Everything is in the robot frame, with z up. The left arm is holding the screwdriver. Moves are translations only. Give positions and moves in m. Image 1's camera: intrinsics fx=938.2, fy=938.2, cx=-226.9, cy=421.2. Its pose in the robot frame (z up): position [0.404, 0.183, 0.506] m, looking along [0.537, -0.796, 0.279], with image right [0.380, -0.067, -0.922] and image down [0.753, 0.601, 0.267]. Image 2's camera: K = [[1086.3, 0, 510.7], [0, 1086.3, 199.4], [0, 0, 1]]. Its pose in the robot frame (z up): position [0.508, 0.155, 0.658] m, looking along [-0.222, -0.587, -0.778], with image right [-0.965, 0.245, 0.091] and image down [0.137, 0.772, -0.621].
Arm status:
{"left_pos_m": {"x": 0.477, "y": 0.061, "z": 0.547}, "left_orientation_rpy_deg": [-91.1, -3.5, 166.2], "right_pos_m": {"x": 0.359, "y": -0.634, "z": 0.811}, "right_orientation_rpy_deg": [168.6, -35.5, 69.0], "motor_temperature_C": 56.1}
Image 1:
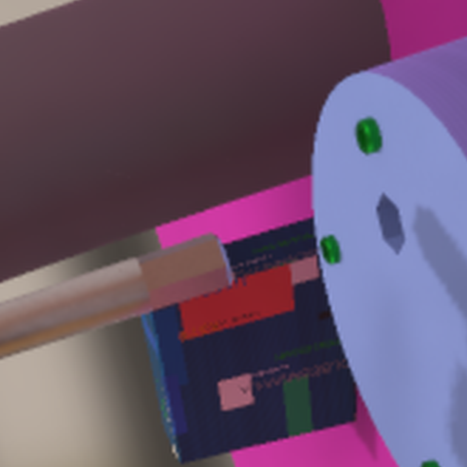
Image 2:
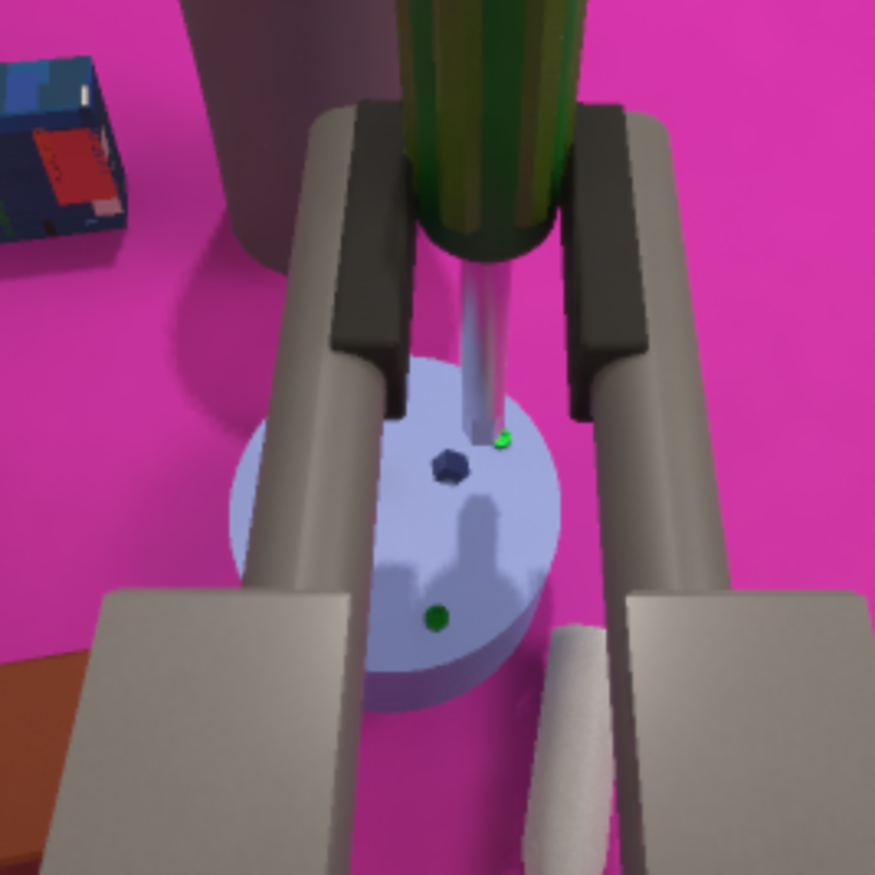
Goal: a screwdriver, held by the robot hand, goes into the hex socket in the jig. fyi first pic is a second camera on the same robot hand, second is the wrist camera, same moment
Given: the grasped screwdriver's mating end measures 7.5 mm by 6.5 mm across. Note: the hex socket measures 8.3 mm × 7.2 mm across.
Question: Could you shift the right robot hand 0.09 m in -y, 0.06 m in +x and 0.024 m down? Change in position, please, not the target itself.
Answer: {"x": 0.060, "y": -0.090, "z": -0.024}
